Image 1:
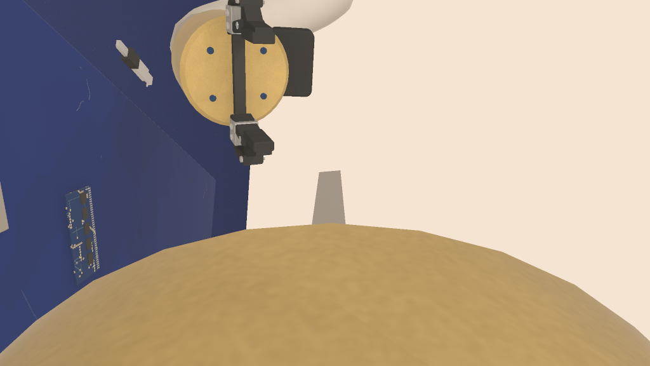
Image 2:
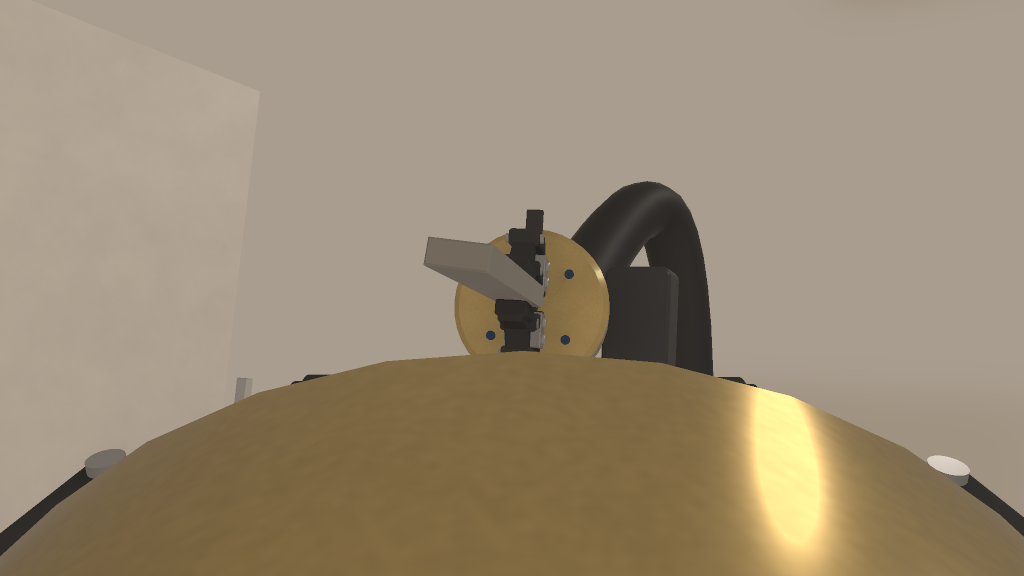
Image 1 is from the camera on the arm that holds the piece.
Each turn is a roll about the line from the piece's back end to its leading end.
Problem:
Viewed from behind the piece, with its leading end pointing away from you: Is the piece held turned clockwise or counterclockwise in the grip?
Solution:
counterclockwise
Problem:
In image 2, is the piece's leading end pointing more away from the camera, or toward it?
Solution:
toward
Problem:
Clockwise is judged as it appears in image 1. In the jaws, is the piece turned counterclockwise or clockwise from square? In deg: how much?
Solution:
5° counterclockwise
